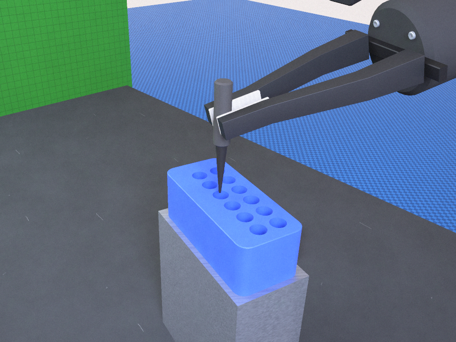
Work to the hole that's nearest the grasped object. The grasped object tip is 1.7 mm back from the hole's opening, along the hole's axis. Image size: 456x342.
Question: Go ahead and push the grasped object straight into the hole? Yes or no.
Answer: Yes. It's lined up and straight, so guide it straight in.
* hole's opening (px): (220, 194)
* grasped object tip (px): (219, 192)
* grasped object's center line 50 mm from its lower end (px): (222, 121)
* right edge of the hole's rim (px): (228, 195)
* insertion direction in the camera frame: [-0.03, 0.87, 0.49]
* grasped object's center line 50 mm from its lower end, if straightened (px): (222, 121)
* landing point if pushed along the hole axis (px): (219, 194)
